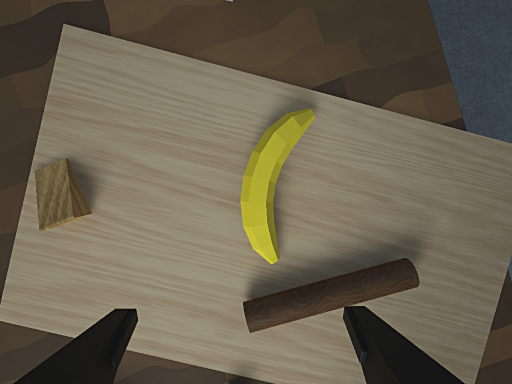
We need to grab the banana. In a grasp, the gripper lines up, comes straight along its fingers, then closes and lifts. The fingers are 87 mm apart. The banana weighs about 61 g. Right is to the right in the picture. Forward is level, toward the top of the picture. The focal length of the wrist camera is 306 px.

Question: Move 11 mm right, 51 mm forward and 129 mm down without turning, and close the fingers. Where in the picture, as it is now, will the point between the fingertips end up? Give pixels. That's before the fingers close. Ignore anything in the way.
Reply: (257, 185)

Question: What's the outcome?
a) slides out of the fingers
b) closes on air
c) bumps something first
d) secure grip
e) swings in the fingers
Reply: b

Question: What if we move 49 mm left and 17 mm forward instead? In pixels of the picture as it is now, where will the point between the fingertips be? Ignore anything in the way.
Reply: (122, 274)

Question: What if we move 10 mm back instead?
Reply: (241, 335)
